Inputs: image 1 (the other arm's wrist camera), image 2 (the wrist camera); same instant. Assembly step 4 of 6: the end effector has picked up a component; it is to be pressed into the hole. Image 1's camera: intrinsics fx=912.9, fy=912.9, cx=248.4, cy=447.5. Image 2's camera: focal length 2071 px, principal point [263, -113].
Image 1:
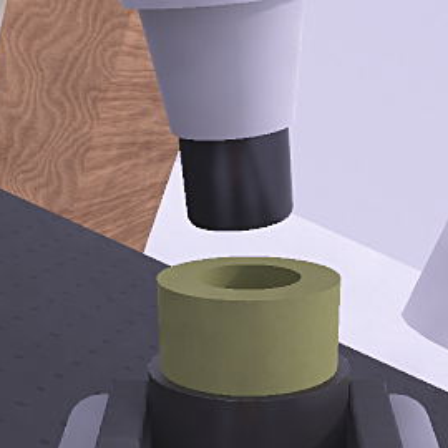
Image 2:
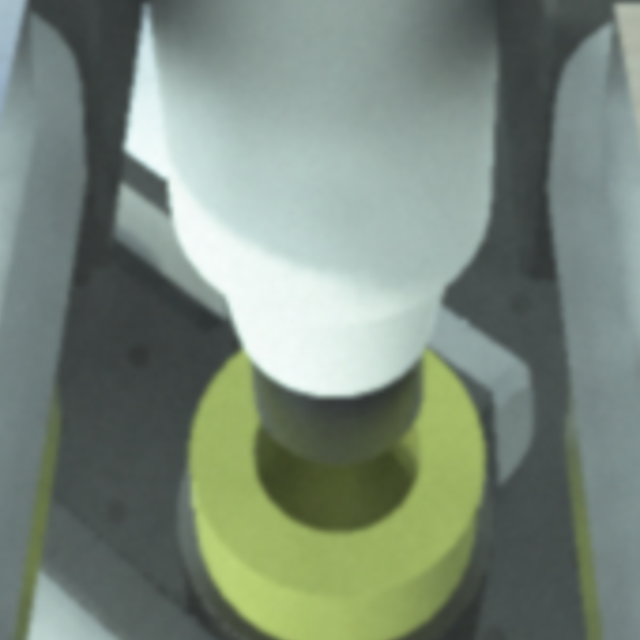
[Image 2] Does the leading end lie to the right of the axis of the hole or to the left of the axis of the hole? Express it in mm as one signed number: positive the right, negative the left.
0.0
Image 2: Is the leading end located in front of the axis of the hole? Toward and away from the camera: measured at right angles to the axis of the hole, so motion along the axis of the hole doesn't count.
No
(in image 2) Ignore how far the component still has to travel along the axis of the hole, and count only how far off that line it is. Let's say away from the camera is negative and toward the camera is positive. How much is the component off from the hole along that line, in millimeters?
-1.2 mm
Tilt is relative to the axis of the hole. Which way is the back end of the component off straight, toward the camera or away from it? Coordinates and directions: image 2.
Away from the camera, by 8°.
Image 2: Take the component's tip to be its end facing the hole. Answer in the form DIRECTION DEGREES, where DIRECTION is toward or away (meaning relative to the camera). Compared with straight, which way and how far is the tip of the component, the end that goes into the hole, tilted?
toward 8
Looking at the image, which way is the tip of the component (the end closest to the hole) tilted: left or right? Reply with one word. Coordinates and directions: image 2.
right
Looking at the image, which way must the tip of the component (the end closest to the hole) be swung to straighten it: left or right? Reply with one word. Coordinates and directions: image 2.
left
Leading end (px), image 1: [240, 215]
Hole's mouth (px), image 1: [248, 276]
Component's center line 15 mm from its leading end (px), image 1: [228, 76]
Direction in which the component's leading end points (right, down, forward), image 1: [0.08, 0.85, 0.51]
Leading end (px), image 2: [338, 393]
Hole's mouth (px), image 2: [336, 451]
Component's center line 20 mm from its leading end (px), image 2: [332, 219]
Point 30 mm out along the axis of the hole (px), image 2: [341, 251]
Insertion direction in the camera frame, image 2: [0.02, 0.63, 0.78]
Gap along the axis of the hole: 7.2 mm
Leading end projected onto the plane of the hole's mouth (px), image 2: [337, 436]
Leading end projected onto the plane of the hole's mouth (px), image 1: [240, 277]
